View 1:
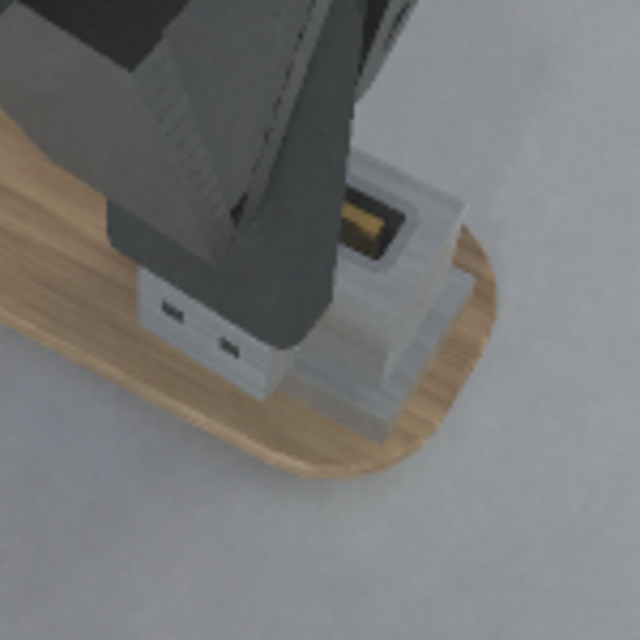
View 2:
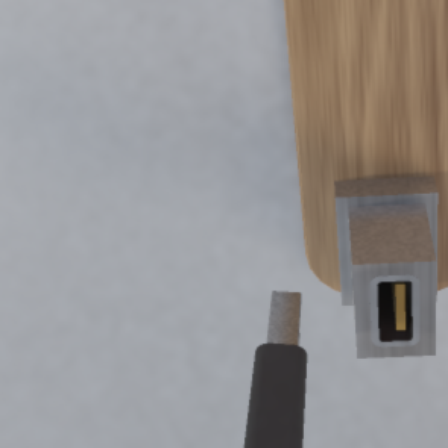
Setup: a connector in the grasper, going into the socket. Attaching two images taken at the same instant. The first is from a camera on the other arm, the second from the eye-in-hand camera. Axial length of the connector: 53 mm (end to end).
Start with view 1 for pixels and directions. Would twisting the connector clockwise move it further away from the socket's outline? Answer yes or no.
Yes
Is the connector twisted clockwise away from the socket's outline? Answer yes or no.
Yes
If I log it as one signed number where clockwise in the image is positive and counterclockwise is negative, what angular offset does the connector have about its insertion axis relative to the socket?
6°
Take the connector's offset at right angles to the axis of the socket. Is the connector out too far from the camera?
No
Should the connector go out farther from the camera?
Yes
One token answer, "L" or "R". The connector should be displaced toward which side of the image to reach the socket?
R
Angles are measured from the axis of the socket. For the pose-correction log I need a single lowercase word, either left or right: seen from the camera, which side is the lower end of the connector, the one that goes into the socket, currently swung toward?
right
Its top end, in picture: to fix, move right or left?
right
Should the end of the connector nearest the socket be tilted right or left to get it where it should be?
left
